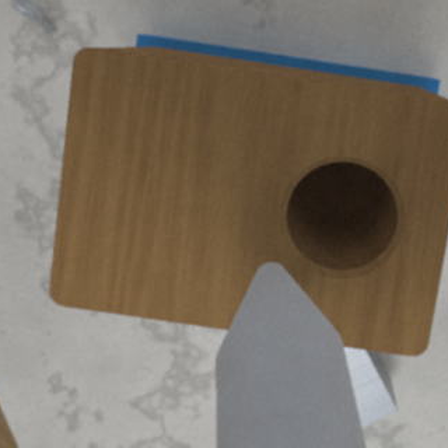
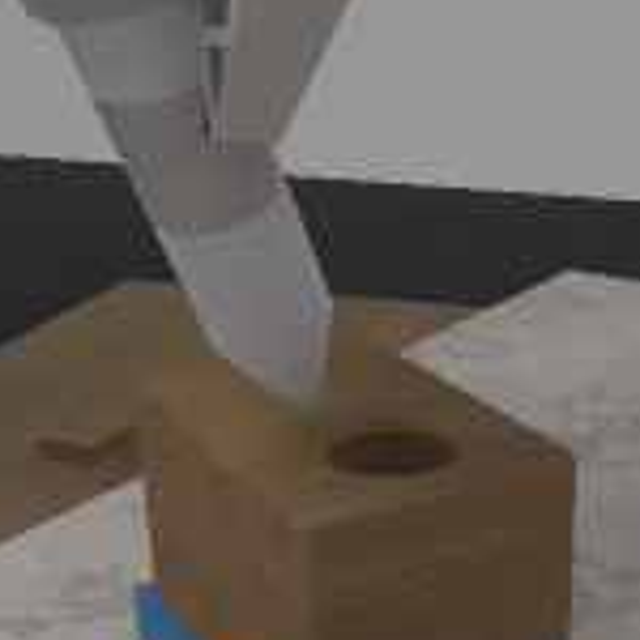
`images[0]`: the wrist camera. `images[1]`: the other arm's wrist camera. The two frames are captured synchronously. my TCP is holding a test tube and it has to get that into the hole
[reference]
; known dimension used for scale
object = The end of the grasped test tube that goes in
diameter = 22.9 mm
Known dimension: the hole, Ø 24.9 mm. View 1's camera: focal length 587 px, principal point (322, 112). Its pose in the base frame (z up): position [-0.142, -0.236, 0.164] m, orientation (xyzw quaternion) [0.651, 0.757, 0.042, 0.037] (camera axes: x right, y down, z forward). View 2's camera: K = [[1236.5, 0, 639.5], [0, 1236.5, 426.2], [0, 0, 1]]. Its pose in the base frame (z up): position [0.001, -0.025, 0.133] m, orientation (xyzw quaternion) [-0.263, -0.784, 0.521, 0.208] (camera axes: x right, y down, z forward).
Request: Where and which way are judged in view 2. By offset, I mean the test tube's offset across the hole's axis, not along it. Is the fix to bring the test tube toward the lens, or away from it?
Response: Toward the lens, 7 mm.
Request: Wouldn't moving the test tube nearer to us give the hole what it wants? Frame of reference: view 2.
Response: Yes
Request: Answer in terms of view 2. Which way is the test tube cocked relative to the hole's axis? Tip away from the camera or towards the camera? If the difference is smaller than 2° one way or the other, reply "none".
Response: Away
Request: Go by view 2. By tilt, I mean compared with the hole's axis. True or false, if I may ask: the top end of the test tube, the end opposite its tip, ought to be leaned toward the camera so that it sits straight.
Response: False
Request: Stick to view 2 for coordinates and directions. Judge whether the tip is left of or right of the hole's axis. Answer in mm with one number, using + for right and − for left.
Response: -16
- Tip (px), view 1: (270, 272)
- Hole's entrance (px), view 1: (342, 218)
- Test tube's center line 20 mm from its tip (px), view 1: (280, 354)
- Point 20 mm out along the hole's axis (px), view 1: (345, 249)
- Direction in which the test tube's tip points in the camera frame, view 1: [-0.16, -0.51, 0.85]
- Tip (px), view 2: (304, 397)
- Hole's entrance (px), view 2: (391, 447)
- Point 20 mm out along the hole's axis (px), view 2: (389, 349)
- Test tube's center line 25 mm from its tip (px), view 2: (262, 300)
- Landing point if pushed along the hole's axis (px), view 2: (306, 436)
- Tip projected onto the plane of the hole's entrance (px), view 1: (273, 258)
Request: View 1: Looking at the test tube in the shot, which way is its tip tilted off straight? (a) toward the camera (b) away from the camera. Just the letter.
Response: a
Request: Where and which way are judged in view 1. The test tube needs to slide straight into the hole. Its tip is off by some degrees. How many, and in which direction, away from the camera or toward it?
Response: 24.0 degrees, toward the camera.
